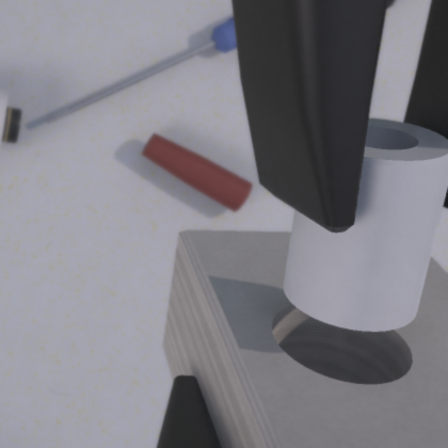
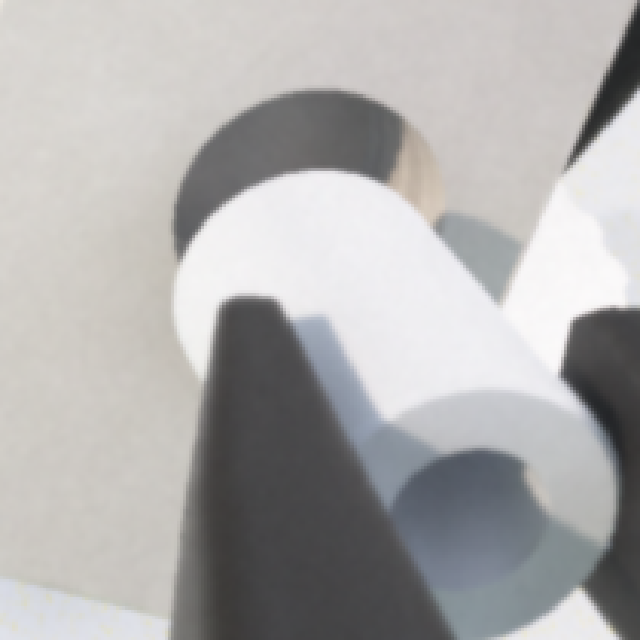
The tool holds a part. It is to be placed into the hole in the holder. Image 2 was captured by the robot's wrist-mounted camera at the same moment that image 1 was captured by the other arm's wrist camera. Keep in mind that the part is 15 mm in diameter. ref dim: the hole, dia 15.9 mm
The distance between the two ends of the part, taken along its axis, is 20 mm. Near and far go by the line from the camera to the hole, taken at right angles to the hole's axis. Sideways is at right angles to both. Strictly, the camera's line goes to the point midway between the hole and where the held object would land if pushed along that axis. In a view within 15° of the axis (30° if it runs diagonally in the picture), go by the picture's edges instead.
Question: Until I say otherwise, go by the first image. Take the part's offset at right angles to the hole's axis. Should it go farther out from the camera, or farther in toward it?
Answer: Farther in toward the camera, 2.7 mm.

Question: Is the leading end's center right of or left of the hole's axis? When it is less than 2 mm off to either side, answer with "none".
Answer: none

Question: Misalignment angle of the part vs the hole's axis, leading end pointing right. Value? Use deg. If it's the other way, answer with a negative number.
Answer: 3

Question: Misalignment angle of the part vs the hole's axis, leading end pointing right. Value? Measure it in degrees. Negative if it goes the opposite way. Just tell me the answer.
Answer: 3

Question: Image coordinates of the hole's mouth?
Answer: (340, 340)

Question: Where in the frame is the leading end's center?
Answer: (348, 295)

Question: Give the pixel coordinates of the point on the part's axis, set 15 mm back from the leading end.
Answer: (370, 181)

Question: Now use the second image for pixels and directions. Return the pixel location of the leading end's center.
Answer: (305, 291)

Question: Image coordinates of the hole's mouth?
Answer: (309, 217)

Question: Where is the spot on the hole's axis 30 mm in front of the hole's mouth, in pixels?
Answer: (549, 523)

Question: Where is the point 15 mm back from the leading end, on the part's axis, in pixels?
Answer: (419, 452)

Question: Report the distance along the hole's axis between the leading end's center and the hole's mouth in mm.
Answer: 4.7 mm

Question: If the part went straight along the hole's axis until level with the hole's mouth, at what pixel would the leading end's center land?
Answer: (277, 252)

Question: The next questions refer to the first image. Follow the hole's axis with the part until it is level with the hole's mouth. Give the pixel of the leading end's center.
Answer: (339, 327)
